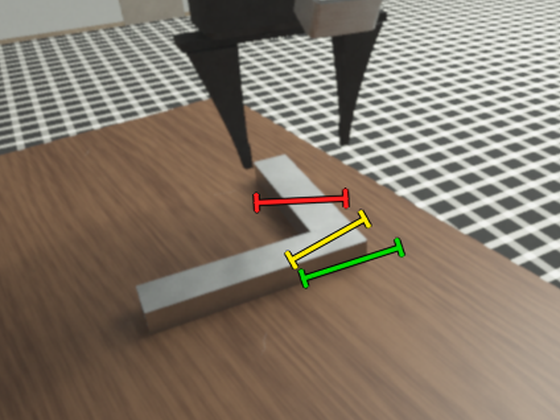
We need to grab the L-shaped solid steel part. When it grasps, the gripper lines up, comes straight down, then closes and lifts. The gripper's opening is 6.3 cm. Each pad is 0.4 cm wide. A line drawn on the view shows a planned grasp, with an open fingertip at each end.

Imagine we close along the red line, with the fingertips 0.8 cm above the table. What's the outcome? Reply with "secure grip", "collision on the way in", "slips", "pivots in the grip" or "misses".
pivots in the grip
